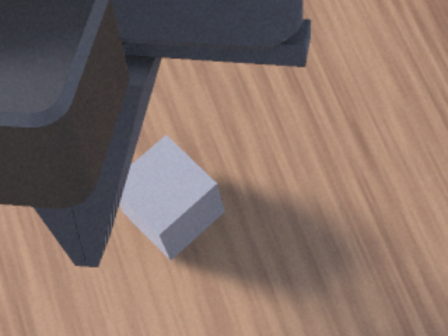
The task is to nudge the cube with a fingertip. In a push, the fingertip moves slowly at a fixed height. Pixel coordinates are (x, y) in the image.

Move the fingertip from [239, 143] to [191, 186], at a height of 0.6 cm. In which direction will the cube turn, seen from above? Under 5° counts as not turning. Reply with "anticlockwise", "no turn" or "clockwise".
no turn
